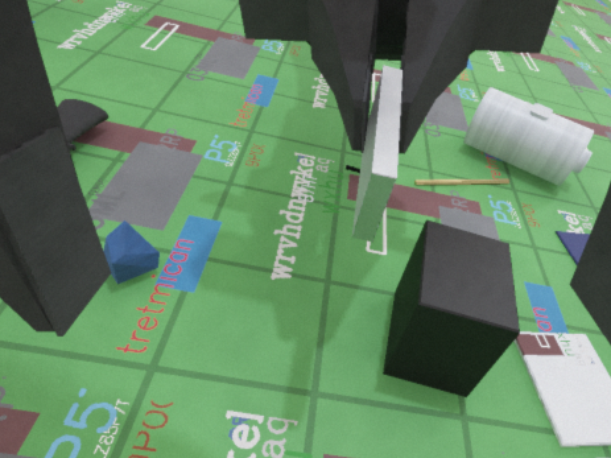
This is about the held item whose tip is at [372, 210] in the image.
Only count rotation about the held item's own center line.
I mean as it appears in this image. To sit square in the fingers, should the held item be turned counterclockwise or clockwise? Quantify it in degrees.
Counterclockwise, 11°
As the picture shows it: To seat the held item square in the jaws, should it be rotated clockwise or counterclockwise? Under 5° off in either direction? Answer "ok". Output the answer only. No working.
Counterclockwise
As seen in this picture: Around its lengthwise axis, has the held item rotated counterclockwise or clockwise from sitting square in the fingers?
Clockwise
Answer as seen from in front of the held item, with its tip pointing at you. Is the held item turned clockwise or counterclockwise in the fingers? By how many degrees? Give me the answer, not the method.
Clockwise, 11°
